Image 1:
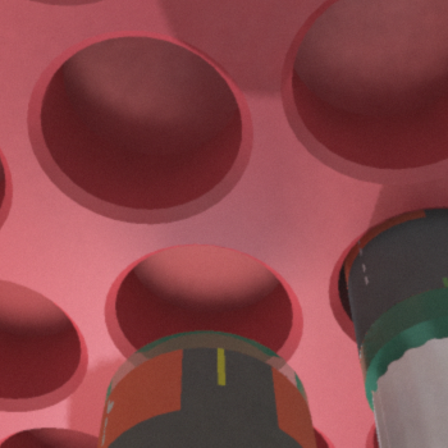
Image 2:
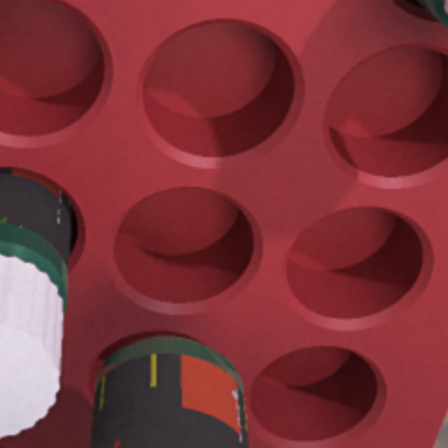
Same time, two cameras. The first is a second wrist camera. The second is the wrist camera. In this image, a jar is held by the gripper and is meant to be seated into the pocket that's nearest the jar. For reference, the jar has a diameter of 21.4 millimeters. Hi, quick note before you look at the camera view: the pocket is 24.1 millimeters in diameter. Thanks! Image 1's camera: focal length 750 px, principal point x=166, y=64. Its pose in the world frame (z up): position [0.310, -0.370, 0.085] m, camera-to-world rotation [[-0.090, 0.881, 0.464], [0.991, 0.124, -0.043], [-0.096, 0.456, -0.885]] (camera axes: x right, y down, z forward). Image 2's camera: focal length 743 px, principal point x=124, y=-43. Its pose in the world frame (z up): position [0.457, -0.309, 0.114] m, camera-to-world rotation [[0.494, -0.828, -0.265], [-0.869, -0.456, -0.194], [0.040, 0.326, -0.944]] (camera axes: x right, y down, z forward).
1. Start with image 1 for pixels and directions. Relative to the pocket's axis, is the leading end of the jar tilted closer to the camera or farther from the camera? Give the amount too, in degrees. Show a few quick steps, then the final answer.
If it were straight, the jar would be seen about 51° from end-on
It's seen about 44° from end-on
Its back end leans 51 - 44 = 7° closer to the camera, so its leading end points farther from the camera
Answer: farther, 7 degrees

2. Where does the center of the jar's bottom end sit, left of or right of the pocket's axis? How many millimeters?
right, 1.0 mm

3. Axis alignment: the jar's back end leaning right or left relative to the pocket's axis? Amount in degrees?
right, 3 degrees

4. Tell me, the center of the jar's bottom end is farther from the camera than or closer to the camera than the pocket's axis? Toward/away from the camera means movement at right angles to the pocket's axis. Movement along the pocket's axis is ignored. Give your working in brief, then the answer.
Image 1: leading end at x=206, y=399, pocket at x=202, y=321
Image 2: leading end at x=169, y=377, pocket at x=184, y=253
Let g be the gap along the axis, d the offset away from image 1's camera, and s the offset to the right in image 1
s ≈ 1.0 mm
In image 1 it looks 7.8 mm out along the axis: 0.72 g + 0.69 d = 7.8
In image 2 it looks 16.5 mm out along the axis: 0.66 g - 0.62 d - 0.43 s = 16.5
Solving: g = 18.3 mm, d = -7.8 mm
Answer: closer
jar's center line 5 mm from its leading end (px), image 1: x=206, y=437
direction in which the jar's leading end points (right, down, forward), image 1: [0.05, -0.35, 0.94]
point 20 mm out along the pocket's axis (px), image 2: x=201, y=350
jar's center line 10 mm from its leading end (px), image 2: x=169, y=444
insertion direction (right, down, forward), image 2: [-0.04, -0.33, 0.94]
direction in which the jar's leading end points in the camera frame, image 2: [0.05, -0.41, 0.91]
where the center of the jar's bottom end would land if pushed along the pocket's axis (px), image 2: x=158, y=285
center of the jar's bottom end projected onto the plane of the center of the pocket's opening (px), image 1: x=213, y=277

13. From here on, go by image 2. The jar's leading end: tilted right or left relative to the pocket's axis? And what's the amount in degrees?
right, 6 degrees

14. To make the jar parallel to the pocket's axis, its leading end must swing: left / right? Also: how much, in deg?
left, 6 degrees

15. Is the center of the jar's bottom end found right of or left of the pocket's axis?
left
